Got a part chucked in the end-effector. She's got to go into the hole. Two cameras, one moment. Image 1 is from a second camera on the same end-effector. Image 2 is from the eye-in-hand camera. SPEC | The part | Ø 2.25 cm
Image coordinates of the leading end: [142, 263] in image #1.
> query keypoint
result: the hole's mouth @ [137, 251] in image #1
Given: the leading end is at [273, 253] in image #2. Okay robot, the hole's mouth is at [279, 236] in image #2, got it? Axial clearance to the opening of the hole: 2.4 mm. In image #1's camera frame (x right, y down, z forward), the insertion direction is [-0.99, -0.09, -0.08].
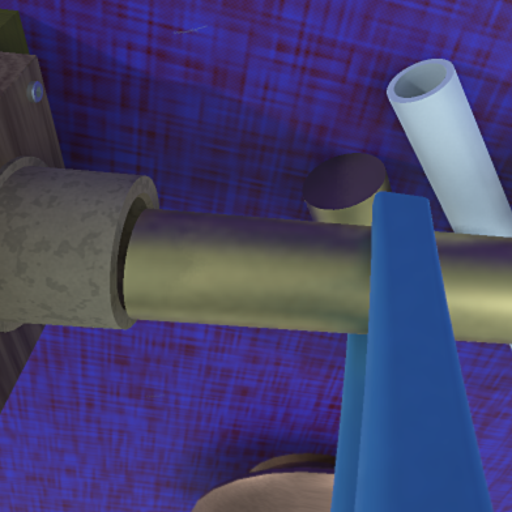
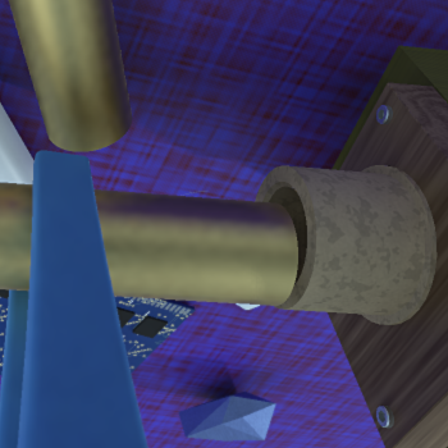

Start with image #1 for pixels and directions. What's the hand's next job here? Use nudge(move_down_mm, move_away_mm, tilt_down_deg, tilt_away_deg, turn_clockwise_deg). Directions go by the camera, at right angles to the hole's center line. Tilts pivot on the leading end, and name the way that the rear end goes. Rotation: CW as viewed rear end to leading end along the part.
nudge(-2.3, 3.8, 0, 0, 0)
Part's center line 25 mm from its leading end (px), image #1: [266, 272]
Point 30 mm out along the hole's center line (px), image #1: [281, 262]
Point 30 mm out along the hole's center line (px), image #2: [150, 226]
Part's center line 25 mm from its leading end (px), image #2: [163, 246]
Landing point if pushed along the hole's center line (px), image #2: [283, 254]
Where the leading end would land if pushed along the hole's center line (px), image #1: [130, 262]
